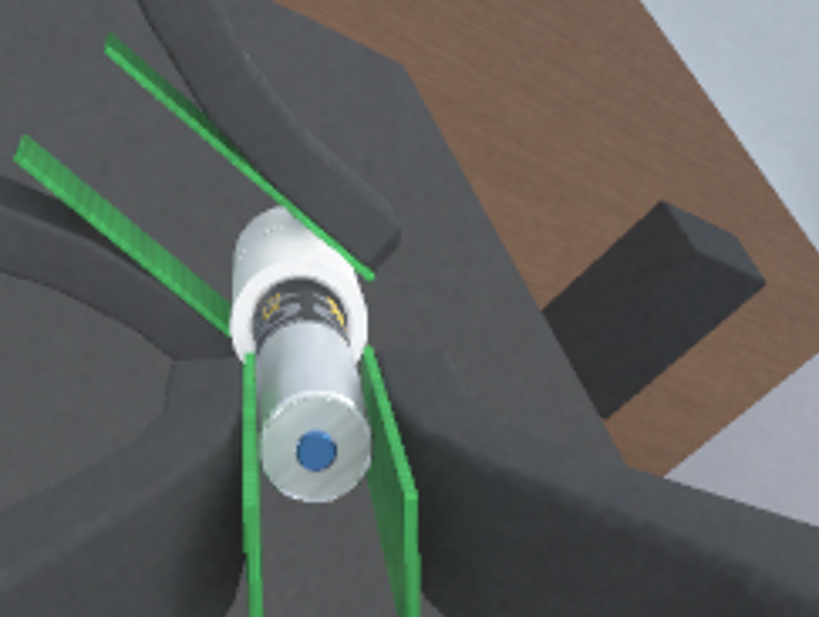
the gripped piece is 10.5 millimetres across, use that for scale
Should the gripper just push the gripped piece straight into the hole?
Yes. It's lined up and straight, so guide it straight in.

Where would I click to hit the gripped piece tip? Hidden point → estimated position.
(300, 332)

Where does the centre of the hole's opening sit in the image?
(299, 326)

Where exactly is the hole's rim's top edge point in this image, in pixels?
(299, 279)

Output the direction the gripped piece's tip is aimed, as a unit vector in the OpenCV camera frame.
[-0.02, -0.29, 0.96]

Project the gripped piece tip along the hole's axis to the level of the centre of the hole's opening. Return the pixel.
(299, 329)
